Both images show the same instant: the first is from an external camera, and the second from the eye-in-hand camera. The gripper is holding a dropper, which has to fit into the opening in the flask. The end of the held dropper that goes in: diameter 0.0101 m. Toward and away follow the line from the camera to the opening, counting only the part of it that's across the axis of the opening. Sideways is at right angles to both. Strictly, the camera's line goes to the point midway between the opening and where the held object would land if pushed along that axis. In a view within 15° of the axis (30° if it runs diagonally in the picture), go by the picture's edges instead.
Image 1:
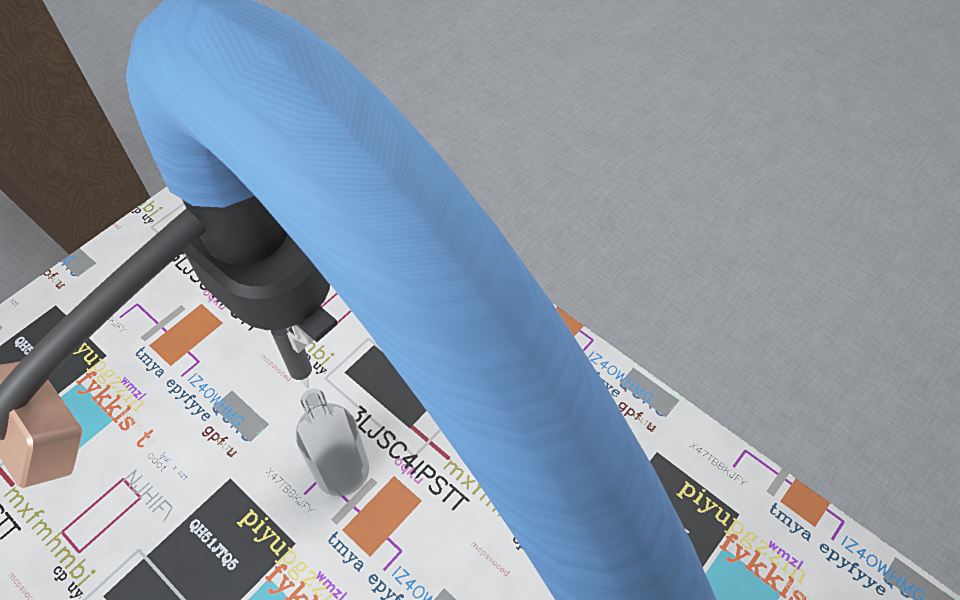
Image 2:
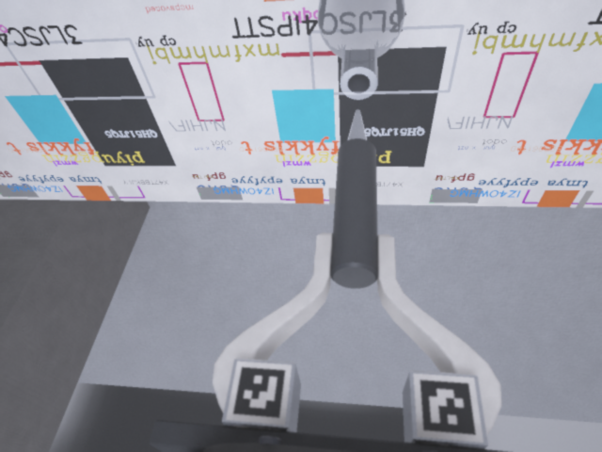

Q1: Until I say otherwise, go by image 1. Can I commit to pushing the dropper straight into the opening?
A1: Yes. It's lined up and straight, so guide it straight in.
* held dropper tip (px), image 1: (307, 387)
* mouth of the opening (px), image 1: (312, 399)
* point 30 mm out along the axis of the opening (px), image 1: (305, 381)
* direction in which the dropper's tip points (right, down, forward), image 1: [-0.01, 0.53, 0.85]
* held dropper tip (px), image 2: (357, 111)
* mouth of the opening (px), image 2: (358, 83)
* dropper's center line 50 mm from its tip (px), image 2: (356, 194)
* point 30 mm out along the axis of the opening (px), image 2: (357, 124)
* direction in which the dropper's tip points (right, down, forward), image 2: [0.10, -0.79, 0.61]
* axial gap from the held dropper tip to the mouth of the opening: 21.2 mm
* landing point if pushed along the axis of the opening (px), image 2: (358, 83)
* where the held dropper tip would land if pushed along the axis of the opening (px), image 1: (312, 399)
